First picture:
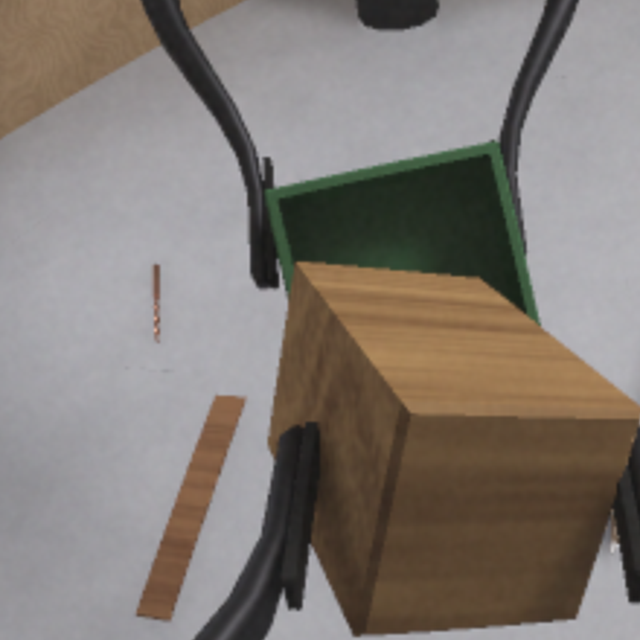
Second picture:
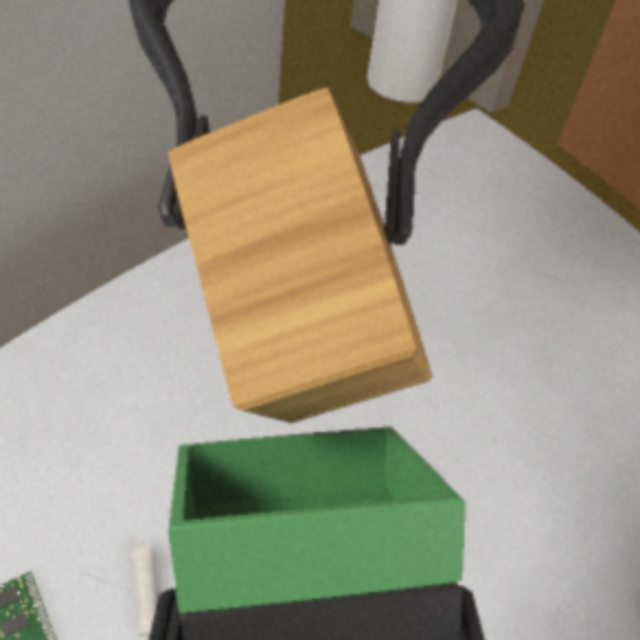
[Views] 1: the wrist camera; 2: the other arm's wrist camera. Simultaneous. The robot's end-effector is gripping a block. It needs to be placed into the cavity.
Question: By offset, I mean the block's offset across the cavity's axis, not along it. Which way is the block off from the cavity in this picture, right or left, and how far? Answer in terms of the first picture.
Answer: Left, 6.5 mm

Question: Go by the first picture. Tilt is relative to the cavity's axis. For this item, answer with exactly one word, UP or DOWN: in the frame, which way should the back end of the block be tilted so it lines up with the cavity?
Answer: UP

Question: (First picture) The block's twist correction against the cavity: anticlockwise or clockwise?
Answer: The twist correction is anticlockwise.

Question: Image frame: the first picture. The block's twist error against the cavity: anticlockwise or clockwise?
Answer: The twist error is clockwise.

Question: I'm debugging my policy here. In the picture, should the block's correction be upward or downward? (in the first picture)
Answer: Upward

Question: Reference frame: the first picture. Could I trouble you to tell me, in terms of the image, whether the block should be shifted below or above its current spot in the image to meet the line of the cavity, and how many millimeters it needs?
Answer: Above, 12.3 mm

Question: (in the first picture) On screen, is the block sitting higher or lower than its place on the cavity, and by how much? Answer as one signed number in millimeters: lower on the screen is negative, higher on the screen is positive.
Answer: -12.3 mm

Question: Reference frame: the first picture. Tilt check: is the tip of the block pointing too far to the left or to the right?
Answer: left

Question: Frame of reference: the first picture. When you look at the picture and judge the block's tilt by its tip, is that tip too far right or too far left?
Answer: The tip is too far left.

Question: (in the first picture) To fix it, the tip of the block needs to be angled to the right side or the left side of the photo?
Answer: It needs to be angled to the right side.

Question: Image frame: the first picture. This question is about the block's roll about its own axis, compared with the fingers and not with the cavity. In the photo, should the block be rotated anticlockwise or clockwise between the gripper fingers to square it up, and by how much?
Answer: It should be rotated 14.2° anticlockwise between the fingers.

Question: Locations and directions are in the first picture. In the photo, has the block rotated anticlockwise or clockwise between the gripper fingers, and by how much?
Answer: It has rotated 14.2° clockwise between the fingers.

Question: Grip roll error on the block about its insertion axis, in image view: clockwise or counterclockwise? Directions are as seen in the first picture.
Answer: clockwise
